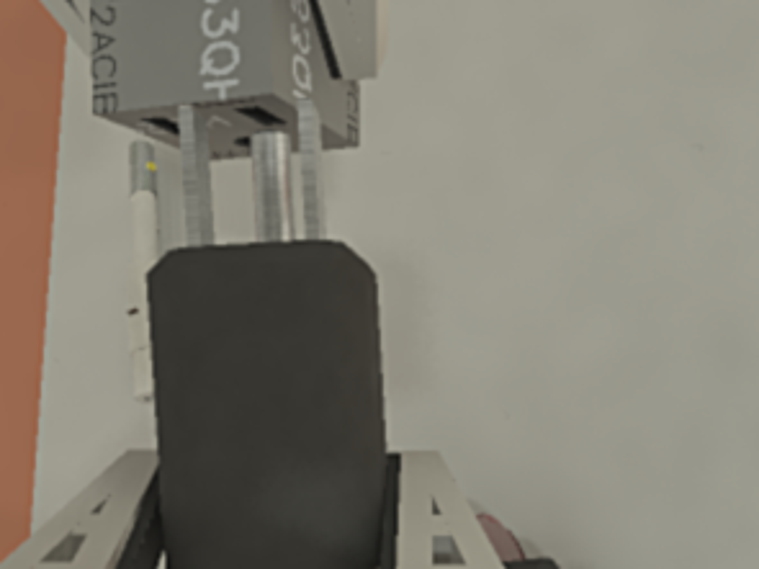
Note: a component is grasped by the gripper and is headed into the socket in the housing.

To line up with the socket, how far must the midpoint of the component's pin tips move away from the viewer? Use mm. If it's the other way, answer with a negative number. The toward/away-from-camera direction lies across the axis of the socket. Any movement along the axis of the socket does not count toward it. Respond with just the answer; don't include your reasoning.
12.6
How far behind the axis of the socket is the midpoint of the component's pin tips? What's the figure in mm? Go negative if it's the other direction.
-12.6
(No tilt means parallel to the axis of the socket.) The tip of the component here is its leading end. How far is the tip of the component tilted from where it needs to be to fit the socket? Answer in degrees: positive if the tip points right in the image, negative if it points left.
-3°
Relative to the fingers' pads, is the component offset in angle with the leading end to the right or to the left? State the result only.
Left
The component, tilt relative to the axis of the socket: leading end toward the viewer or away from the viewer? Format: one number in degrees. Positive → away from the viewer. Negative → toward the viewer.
0
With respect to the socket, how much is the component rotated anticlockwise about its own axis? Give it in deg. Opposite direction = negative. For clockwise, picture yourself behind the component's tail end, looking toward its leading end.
-17
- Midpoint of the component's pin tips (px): [259, 120]
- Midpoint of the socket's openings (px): [236, 131]
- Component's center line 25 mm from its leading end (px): [273, 339]
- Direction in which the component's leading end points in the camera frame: [-0.05, -1.00, -0.04]
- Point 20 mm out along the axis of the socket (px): [239, 289]
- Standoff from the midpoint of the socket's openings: 1.9 mm
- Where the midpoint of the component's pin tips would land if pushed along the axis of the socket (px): [259, 104]
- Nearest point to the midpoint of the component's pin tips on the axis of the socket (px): [236, 146]
